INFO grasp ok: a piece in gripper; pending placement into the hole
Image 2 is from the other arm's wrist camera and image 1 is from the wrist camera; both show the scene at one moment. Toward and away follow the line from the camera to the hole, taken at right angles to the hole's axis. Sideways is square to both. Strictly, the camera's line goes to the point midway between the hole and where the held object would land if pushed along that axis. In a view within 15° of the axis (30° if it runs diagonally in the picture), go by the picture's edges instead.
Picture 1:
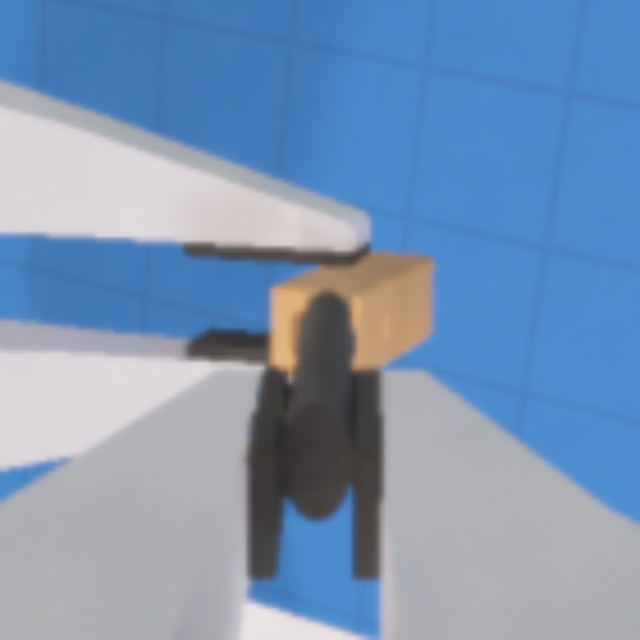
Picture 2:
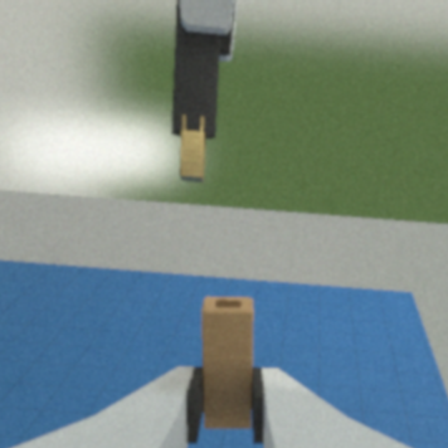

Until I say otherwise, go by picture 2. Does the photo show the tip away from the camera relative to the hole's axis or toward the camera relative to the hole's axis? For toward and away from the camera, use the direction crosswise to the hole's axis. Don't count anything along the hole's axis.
Away
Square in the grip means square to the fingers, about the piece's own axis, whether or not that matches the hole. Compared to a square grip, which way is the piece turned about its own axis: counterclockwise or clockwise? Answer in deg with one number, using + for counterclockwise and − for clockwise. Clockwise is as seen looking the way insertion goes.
0
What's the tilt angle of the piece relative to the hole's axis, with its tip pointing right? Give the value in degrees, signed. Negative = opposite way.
-4
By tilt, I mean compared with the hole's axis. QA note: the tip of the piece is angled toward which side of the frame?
Left
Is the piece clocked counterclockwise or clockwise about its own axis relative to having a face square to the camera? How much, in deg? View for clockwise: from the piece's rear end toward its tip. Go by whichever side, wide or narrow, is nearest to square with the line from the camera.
Can't tell exactly from this view: somewhere between 11° clockwise and 22° counterclockwise. A closer look or another angle would help.
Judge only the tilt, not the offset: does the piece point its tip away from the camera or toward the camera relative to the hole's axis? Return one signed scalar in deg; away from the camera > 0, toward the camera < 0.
-20
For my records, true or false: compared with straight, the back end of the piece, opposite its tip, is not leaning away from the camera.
False
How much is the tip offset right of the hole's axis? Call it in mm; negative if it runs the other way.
-7.5
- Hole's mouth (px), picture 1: [314, 335]
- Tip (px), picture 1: [329, 315]
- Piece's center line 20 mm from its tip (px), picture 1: [324, 371]
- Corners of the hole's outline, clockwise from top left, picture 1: [291, 309], [337, 313], [336, 361], [291, 356]
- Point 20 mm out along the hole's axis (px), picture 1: [244, 372]
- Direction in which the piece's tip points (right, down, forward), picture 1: [-0.05, -0.33, 0.94]
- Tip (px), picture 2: [191, 179]
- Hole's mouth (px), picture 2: [228, 303]
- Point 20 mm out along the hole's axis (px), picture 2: [227, 209]
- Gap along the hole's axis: 24.4 mm
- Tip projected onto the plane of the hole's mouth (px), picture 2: [194, 288]
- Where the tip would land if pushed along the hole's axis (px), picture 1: [406, 275]
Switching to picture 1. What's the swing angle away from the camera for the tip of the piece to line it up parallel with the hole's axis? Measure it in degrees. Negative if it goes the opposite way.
-16
